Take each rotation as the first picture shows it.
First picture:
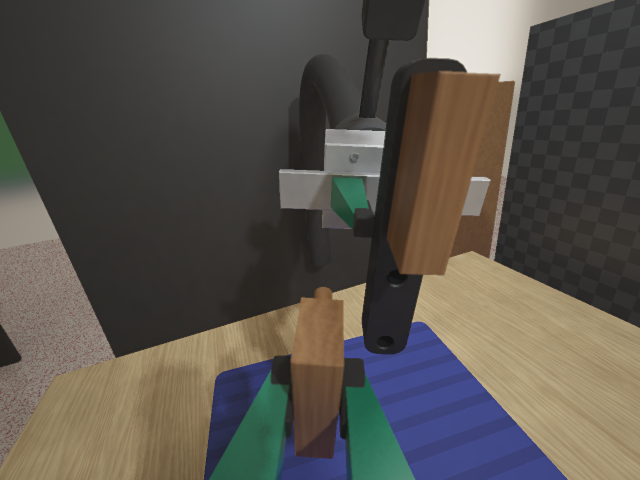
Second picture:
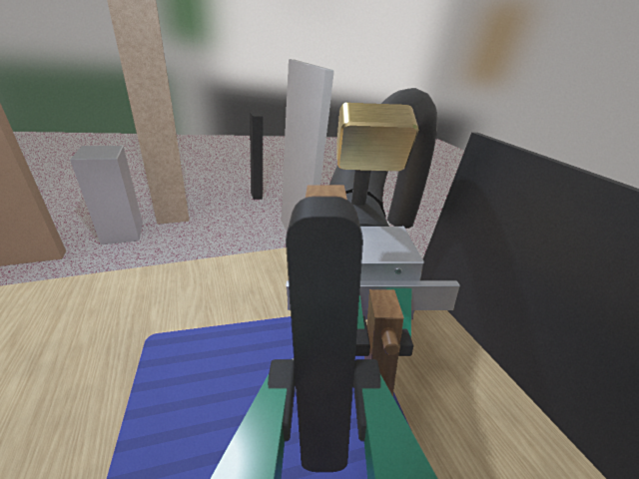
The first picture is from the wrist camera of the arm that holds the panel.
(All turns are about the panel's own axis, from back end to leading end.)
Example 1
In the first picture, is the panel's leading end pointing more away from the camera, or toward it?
Away

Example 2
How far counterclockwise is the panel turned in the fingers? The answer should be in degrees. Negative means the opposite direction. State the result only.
0
